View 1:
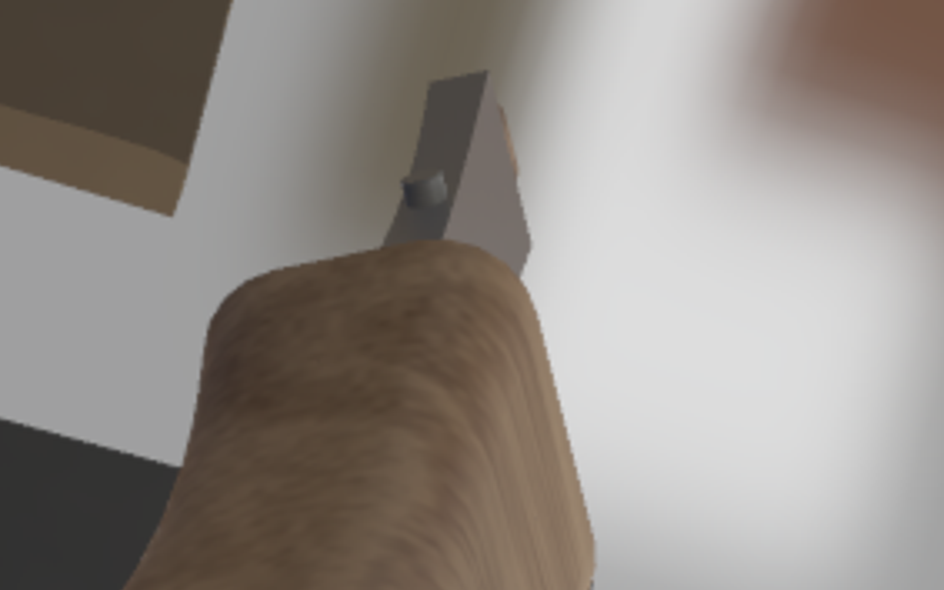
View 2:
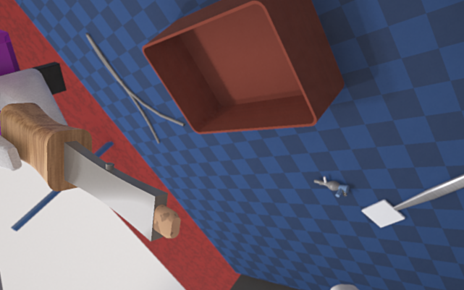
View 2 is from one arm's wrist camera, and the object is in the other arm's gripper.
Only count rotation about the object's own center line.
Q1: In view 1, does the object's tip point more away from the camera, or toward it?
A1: Away
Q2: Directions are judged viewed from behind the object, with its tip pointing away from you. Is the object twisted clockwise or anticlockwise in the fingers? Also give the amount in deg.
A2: 15° anticlockwise
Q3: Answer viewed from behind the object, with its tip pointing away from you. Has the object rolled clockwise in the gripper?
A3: No
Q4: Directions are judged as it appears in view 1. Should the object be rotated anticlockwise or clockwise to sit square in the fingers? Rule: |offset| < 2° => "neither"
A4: Clockwise
